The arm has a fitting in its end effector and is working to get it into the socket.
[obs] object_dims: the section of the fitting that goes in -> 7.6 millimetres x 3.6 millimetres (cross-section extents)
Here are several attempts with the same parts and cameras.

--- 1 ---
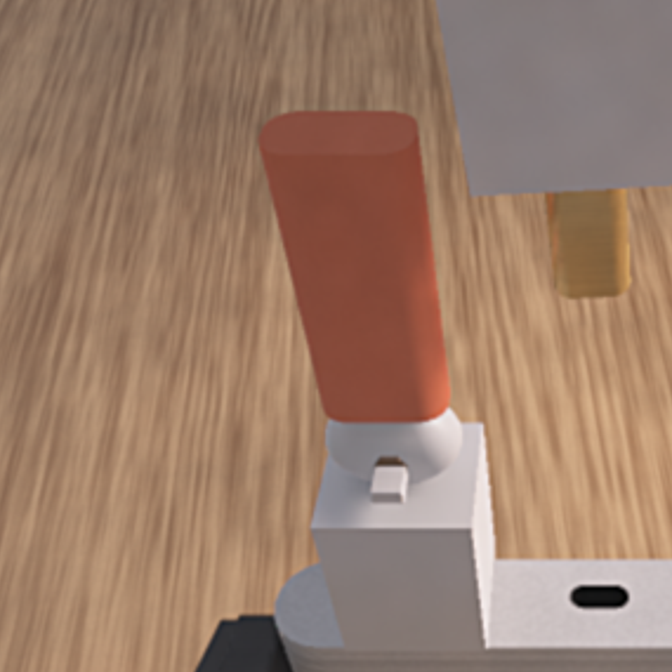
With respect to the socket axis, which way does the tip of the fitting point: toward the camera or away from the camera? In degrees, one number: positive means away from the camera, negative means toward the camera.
5.7
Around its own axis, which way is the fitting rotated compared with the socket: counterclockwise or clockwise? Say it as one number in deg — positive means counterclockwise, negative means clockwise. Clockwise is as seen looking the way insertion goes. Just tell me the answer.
0.0
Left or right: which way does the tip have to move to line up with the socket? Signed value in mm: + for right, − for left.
1.2
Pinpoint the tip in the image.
(592, 286)

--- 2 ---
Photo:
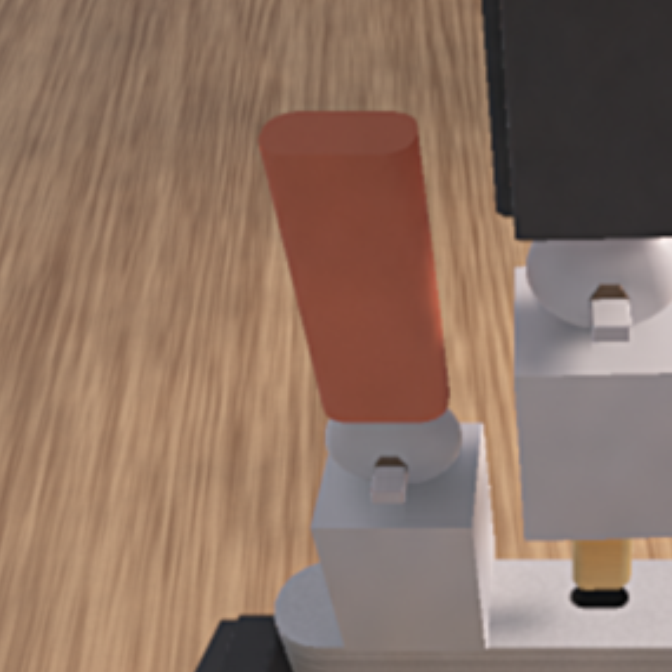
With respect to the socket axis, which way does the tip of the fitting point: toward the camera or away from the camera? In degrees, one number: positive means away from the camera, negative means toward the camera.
0.5
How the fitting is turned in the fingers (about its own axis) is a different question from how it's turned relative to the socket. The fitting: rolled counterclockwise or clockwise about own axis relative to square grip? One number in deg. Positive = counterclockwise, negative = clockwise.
0.0
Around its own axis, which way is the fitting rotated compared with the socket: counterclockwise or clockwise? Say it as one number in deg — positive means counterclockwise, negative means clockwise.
2.1
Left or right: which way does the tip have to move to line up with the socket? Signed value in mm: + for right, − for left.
-0.2
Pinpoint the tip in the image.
(601, 577)
